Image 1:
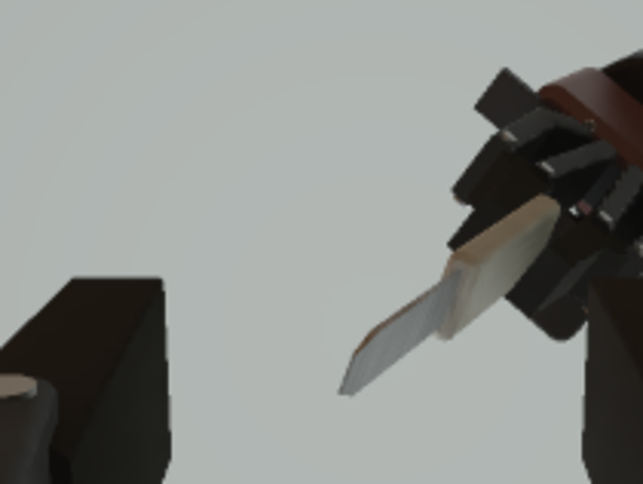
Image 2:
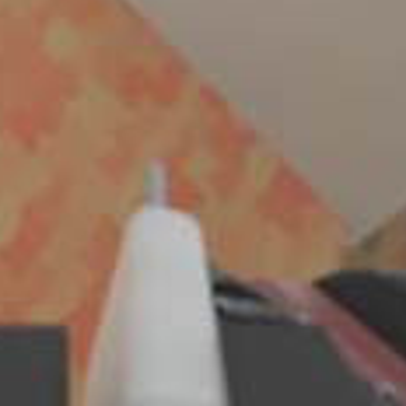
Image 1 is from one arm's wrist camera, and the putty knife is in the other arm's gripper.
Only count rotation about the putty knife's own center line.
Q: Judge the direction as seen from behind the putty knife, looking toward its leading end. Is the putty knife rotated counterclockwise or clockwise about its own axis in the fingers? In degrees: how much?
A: 15 degrees clockwise

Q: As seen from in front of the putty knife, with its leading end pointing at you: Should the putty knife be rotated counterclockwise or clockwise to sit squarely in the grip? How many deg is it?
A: 15 degrees clockwise
